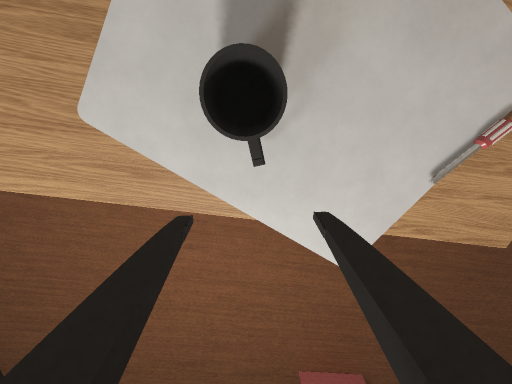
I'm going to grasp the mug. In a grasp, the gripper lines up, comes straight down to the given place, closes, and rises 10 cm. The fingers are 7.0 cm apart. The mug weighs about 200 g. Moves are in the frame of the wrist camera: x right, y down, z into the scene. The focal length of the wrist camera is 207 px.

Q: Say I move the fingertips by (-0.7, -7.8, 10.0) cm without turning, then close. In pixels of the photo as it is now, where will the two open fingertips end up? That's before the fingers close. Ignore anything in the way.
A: (214, 132) and (280, 131)

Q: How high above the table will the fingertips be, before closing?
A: 4.5 cm

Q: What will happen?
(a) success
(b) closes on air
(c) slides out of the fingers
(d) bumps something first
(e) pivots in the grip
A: a
